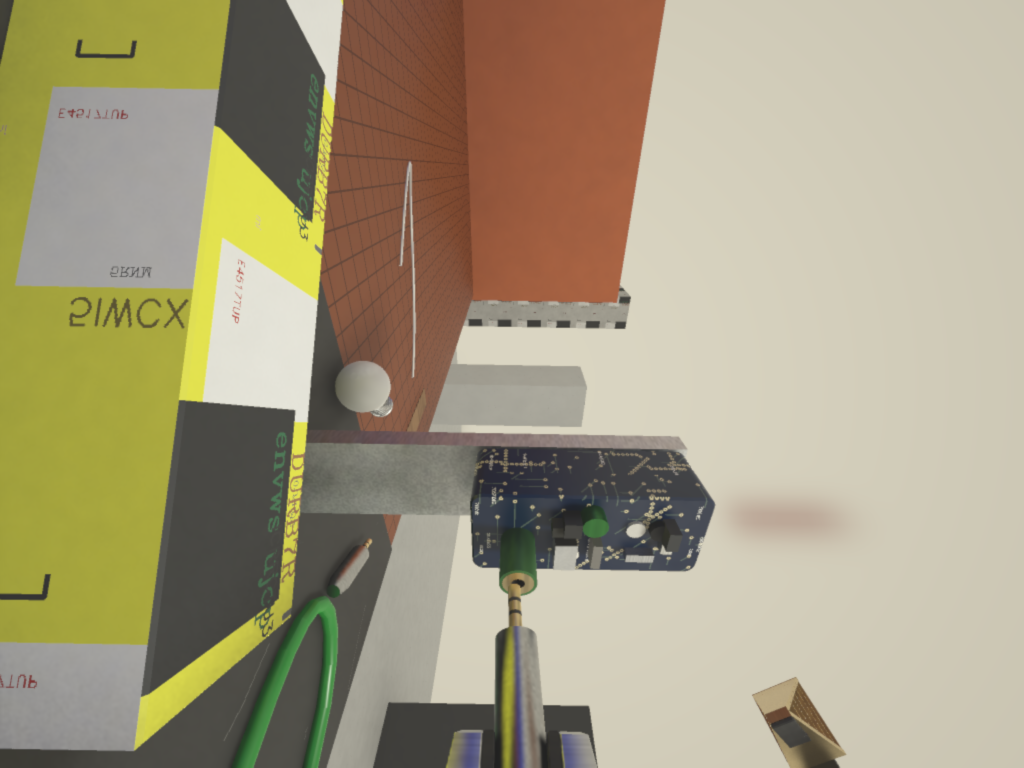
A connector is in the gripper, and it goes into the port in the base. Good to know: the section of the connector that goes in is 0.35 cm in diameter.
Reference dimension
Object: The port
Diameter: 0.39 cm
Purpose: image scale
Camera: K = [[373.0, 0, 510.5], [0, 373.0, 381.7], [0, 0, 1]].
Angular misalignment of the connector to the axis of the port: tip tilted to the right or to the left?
left
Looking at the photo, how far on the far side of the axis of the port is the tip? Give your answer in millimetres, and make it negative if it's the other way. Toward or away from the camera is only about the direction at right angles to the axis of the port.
0.8
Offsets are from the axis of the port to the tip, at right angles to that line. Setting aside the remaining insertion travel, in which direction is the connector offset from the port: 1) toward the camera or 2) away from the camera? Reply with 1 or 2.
2
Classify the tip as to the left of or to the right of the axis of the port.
left
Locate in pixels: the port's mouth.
(518,583)
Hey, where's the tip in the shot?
(513,586)
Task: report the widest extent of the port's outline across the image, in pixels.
14
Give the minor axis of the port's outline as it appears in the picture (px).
9
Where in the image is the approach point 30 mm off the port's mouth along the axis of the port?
(519,716)
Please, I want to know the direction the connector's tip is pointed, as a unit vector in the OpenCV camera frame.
[-0.03, -0.44, 0.90]
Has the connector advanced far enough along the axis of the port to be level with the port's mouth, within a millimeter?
yes
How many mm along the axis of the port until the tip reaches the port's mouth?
0.2 mm
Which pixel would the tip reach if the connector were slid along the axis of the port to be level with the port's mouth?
(513,585)
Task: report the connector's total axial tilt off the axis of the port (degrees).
2
